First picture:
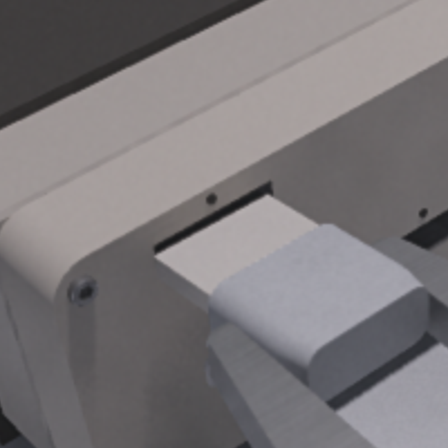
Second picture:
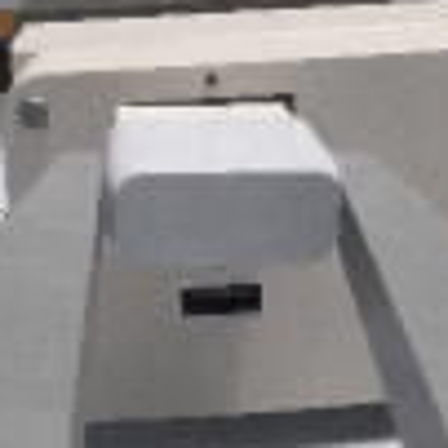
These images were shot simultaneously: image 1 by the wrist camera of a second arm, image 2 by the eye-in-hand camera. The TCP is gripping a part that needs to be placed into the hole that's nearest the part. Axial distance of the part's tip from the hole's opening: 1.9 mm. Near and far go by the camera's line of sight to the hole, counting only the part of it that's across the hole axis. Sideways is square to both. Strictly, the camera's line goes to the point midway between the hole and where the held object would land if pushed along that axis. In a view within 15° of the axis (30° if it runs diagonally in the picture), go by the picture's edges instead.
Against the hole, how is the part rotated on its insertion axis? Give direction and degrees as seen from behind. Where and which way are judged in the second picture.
Clockwise 3°
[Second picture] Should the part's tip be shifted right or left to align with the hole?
right
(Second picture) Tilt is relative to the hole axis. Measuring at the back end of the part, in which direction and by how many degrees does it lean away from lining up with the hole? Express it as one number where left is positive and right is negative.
-3°
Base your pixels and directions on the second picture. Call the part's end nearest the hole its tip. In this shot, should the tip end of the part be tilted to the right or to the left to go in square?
It should be tilted to the right.
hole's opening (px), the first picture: (216, 230)
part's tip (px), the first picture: (213, 242)
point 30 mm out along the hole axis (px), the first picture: (331, 315)
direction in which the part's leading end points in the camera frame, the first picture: [-0.66, -0.43, 0.61]
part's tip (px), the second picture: (200, 129)
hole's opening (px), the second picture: (213, 123)
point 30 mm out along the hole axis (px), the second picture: (226, 193)
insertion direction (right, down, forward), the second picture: [0.01, -0.18, 0.98]
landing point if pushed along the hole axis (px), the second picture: (199, 125)
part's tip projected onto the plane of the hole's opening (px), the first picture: (207, 237)
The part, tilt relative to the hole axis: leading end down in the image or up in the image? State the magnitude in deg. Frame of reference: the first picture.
down, 3°
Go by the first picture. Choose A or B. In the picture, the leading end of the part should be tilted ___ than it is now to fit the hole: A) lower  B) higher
B
